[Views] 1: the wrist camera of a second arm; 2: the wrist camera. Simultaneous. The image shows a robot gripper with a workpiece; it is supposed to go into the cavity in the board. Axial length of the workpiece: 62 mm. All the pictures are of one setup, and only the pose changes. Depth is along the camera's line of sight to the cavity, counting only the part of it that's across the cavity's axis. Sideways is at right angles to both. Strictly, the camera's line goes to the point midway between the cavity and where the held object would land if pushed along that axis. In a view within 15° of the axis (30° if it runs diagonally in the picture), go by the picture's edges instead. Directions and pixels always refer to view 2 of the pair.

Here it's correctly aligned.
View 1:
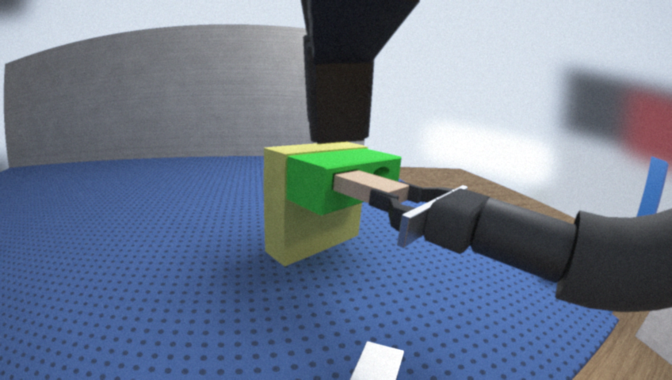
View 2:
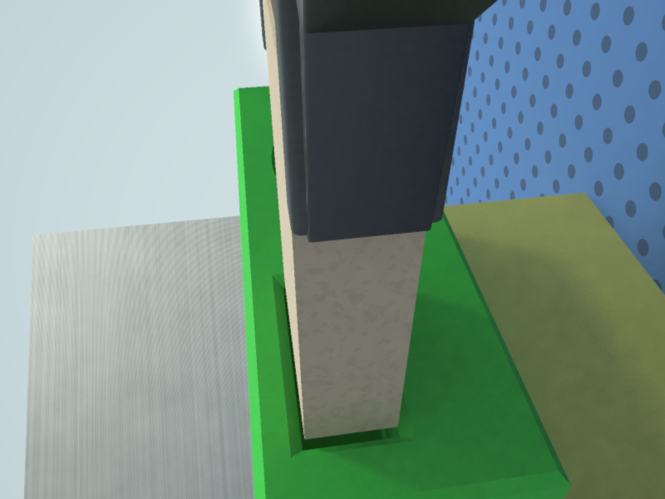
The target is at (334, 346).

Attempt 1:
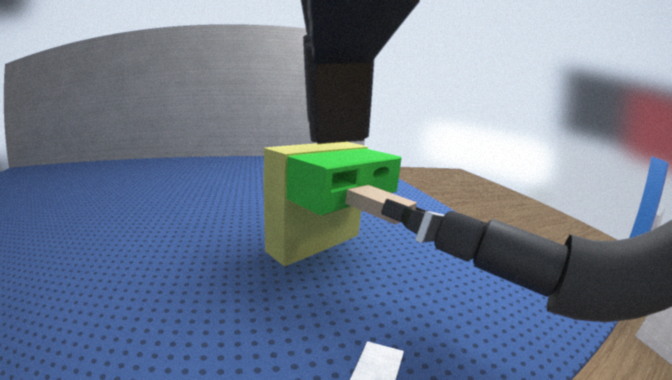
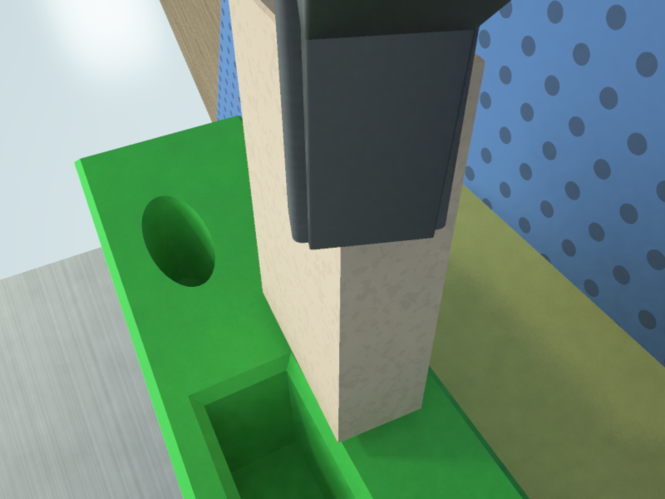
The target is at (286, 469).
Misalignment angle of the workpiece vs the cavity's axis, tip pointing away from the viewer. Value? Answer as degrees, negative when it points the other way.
-2
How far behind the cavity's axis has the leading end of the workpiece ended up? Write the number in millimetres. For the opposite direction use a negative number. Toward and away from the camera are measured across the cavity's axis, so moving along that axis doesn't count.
21
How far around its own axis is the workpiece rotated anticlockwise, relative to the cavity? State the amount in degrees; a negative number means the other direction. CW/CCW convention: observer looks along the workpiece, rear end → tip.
-3
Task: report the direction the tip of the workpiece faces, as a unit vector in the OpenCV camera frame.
[0.00, 0.74, 0.68]

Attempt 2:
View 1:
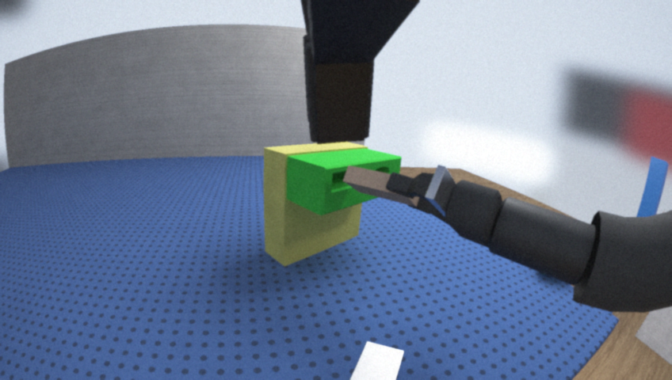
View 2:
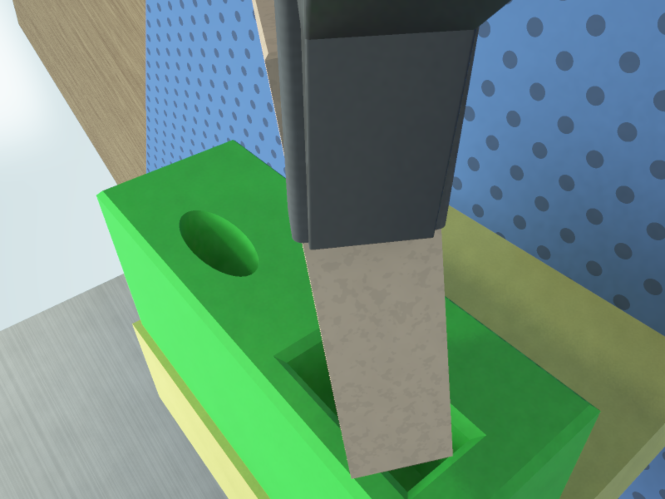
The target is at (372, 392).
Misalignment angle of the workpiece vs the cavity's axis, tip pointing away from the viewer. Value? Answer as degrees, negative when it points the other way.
-7
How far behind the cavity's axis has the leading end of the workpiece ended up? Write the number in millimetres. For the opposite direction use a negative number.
-8
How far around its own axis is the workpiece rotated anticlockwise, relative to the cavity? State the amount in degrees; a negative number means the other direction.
-29
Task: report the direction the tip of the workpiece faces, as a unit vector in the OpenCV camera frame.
[0.14, 0.83, 0.54]

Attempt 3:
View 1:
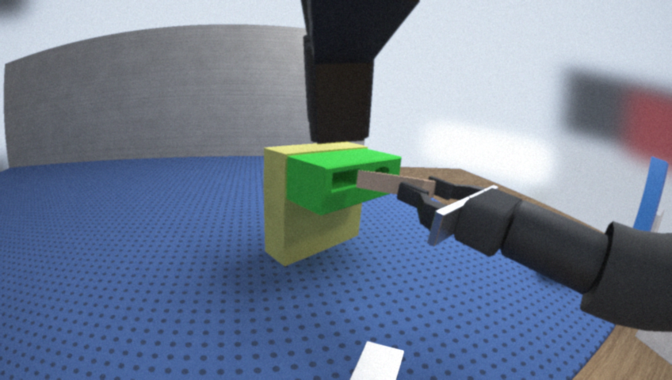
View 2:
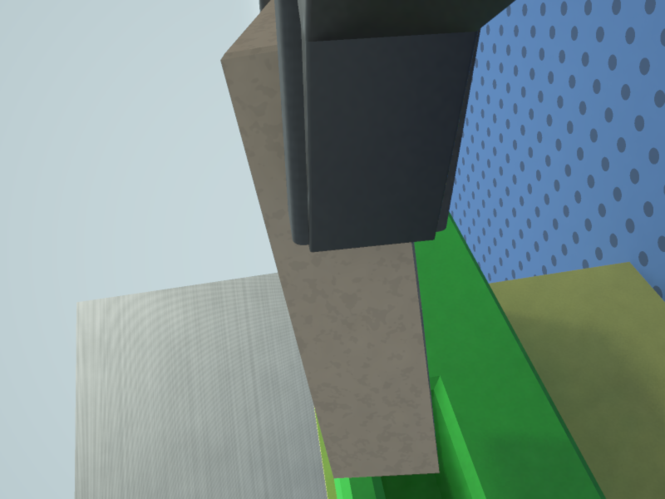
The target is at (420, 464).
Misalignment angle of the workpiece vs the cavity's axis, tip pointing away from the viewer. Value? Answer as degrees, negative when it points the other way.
-6
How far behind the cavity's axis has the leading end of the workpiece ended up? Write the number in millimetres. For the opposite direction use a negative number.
-1
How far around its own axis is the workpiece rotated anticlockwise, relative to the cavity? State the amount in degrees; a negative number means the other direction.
-11
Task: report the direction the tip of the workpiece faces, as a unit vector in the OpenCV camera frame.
[0.17, 0.84, 0.52]

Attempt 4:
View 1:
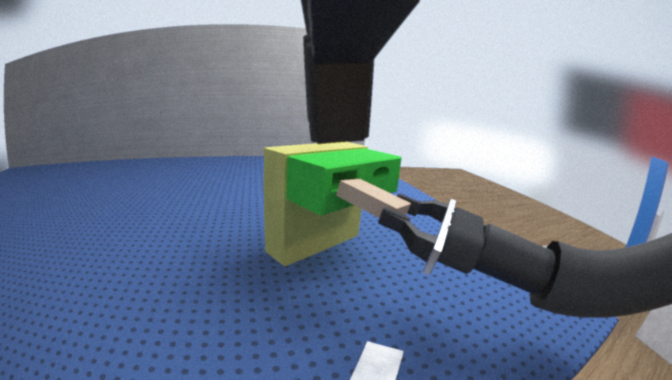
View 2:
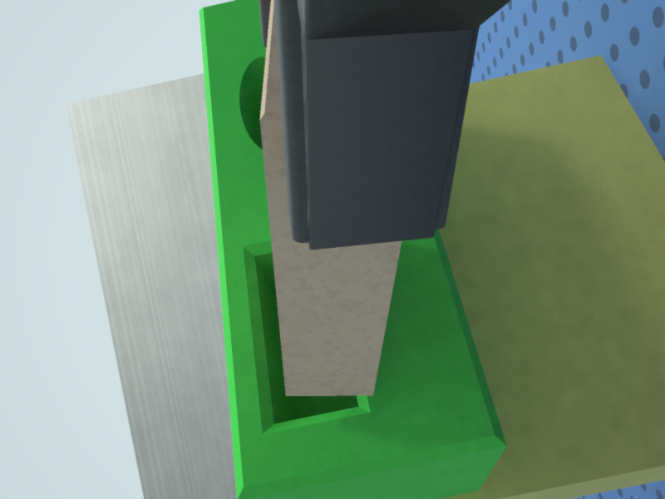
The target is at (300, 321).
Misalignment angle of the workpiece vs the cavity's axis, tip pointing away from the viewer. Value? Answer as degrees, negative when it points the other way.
-5
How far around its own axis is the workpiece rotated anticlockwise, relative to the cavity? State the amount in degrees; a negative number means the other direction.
-8
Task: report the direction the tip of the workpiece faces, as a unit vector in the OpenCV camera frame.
[-0.02, 0.62, 0.79]

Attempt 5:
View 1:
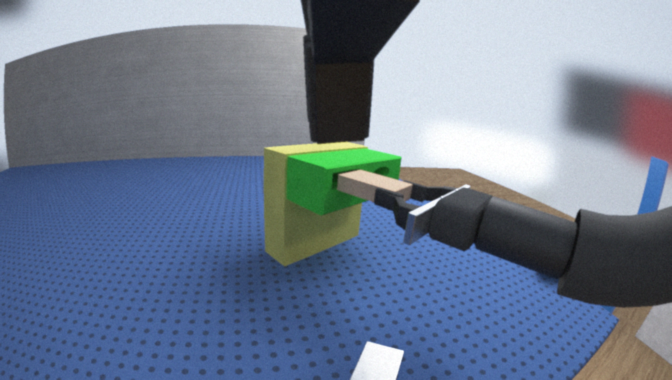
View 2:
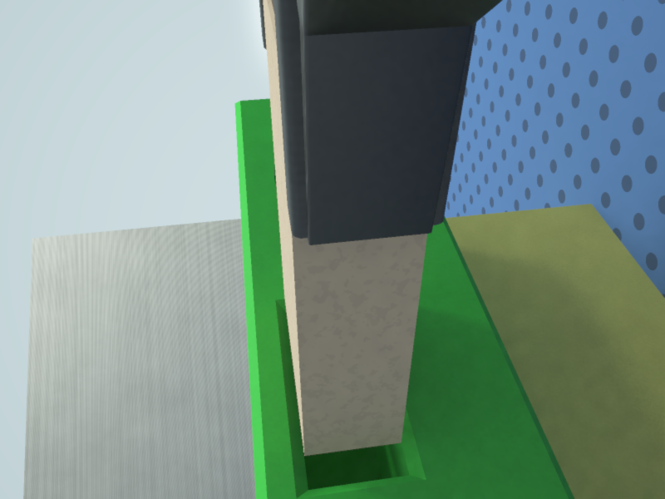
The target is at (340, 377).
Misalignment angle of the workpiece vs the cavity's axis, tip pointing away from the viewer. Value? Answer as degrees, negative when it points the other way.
-4
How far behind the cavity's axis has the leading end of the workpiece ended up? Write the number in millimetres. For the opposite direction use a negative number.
2
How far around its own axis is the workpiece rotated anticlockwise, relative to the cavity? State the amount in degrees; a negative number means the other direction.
0
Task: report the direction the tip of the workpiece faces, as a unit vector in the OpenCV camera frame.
[0.00, 0.78, 0.63]
